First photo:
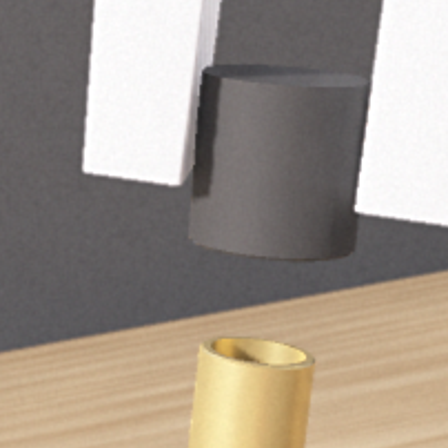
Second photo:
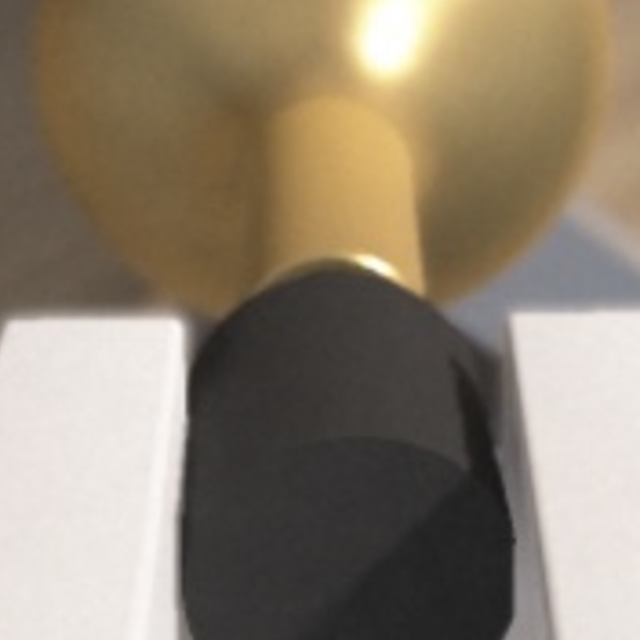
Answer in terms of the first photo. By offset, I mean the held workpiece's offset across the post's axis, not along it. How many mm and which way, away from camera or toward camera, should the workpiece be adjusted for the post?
2.4 mm away from the camera.
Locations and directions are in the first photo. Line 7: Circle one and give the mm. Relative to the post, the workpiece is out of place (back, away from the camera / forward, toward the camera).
Forward, toward the camera, 2.4 mm
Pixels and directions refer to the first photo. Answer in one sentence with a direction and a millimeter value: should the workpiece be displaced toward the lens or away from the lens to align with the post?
It should be displaced 2.4 mm away from the lens.
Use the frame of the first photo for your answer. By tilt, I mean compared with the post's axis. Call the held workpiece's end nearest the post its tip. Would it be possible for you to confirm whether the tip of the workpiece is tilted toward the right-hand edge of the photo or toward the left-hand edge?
It is tilted toward the right-hand edge.
